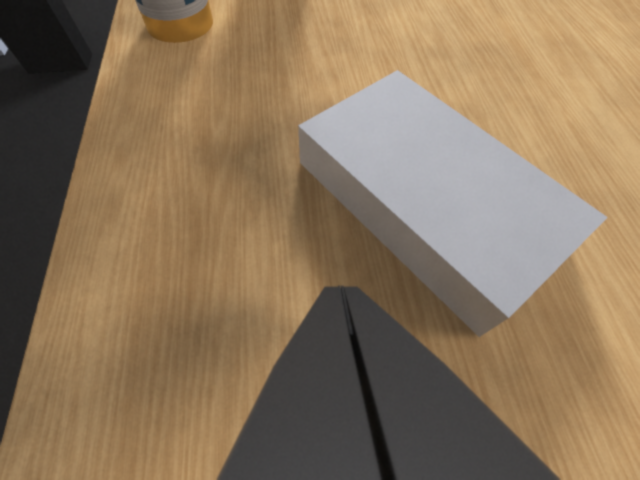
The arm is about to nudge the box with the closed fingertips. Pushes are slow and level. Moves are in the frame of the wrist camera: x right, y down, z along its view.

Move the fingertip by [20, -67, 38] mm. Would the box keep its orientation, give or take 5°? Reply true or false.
false

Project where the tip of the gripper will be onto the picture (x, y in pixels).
[377, 154]

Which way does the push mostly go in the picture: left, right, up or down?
up
